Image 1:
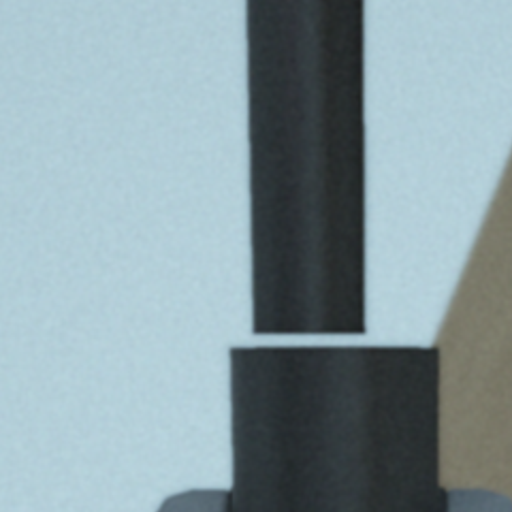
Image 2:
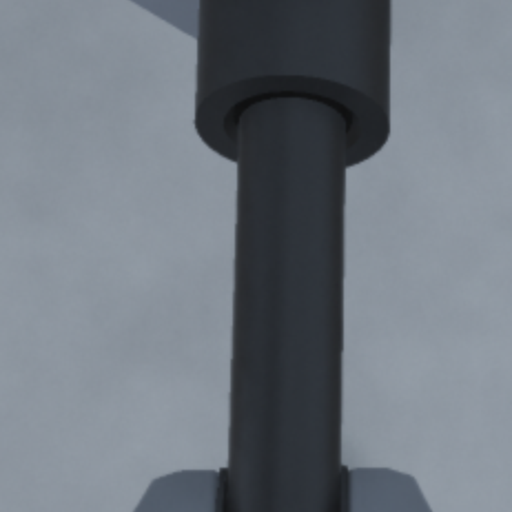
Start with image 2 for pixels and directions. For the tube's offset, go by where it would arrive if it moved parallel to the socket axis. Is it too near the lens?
Yes
